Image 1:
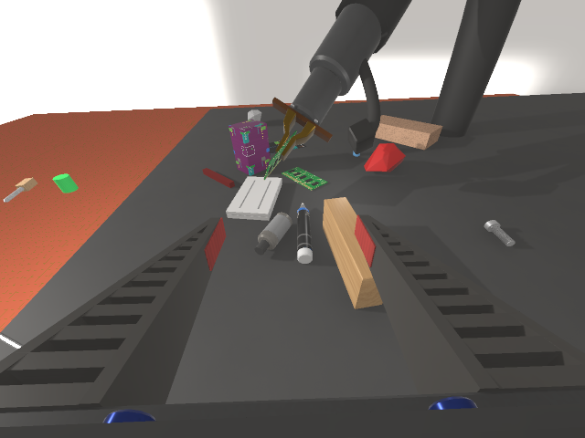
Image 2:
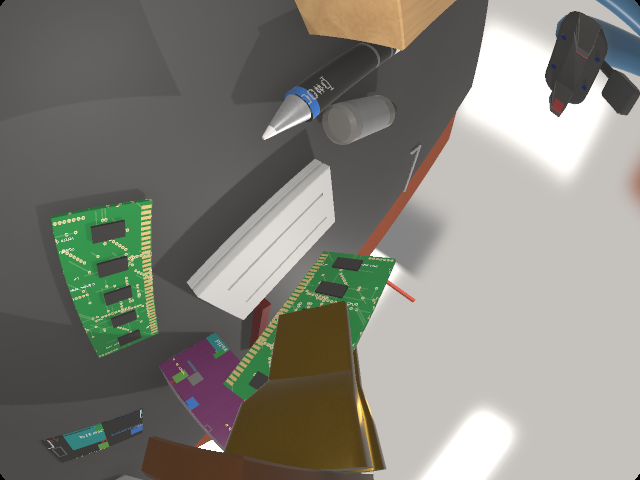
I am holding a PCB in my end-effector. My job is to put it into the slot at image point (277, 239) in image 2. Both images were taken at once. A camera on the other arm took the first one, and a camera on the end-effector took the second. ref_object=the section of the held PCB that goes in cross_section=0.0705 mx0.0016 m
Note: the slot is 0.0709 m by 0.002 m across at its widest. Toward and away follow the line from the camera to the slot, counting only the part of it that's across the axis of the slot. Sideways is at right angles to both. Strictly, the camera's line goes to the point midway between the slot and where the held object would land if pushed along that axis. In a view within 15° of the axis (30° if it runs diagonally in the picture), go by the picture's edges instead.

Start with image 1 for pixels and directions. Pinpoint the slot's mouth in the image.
(264, 193)
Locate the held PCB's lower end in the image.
(277, 164)
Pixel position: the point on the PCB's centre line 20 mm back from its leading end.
(281, 153)
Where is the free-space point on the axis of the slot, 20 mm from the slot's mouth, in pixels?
(263, 180)
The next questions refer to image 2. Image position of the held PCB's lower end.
(279, 311)
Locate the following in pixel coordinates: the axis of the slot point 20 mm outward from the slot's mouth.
(306, 261)
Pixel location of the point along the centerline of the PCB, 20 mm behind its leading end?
(322, 325)
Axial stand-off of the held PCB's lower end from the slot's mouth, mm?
32 mm
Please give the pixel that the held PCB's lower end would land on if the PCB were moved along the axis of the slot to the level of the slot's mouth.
(230, 263)
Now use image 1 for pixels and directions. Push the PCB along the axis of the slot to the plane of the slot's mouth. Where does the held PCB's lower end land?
(278, 184)
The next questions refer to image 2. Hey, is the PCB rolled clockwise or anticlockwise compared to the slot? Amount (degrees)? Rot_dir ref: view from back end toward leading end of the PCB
15° clockwise
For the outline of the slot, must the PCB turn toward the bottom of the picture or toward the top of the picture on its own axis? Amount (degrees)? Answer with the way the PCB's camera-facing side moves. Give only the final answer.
15° down
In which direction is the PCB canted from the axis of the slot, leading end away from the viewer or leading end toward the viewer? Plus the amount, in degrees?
23° away
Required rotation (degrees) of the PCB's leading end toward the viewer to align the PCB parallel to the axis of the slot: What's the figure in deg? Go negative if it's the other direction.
23
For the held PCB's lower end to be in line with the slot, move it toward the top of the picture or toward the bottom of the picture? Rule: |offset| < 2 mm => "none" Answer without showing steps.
up
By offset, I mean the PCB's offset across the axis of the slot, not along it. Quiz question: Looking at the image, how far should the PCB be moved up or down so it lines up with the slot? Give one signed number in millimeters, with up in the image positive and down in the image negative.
+23 mm
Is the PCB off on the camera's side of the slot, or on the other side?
the camera's side
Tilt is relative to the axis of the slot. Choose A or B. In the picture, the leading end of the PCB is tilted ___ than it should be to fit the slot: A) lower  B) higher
A
